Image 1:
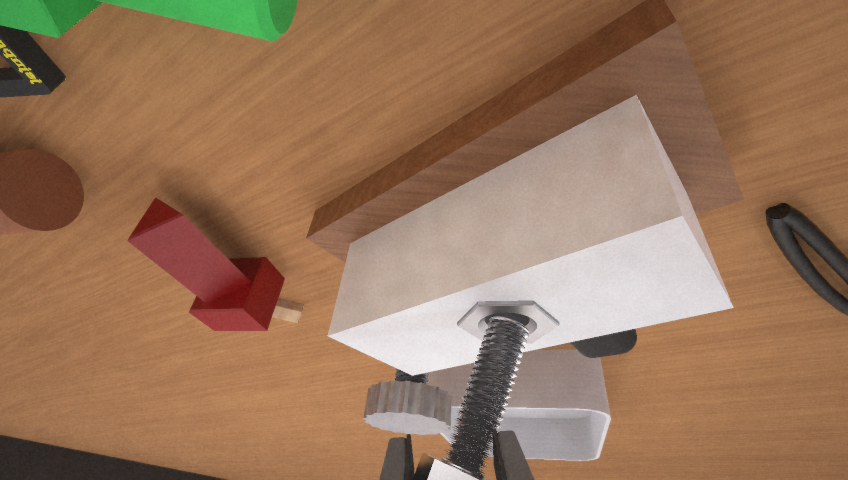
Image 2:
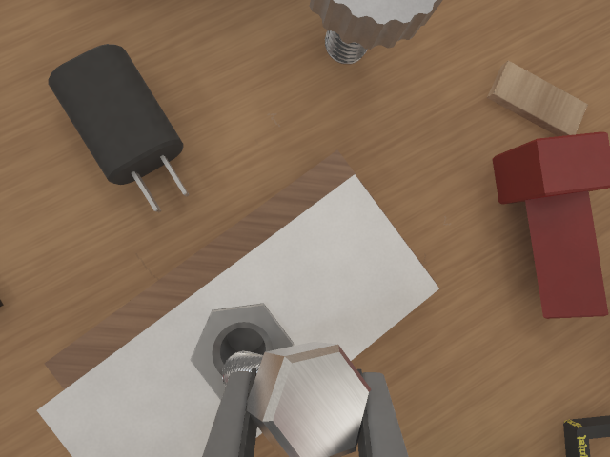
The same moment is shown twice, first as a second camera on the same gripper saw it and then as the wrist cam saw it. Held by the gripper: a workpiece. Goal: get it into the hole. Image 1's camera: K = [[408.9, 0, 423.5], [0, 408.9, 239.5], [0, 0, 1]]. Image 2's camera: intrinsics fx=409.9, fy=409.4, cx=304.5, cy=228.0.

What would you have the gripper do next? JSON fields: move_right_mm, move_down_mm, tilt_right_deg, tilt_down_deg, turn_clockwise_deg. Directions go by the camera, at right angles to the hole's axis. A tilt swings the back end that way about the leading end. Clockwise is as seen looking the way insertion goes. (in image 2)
{"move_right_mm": 0.2, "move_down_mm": -5.2, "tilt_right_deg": -18, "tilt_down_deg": 8, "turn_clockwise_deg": 0}
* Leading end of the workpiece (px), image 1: (509, 324)
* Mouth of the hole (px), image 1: (507, 326)
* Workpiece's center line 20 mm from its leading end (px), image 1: (487, 393)
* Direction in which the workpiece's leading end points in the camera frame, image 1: [0.38, -0.83, 0.41]
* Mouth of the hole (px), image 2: (242, 352)
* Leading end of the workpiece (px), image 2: (241, 372)
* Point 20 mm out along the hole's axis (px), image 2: (239, 372)
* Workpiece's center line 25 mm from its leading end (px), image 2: (272, 384)
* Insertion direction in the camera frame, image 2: [-0.11, 0.06, 0.99]
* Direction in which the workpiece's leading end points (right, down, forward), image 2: [-0.41, 0.20, 0.89]
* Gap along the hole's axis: 2.0 mm
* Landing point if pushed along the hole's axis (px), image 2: (242, 370)
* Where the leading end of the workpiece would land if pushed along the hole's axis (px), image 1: (509, 318)
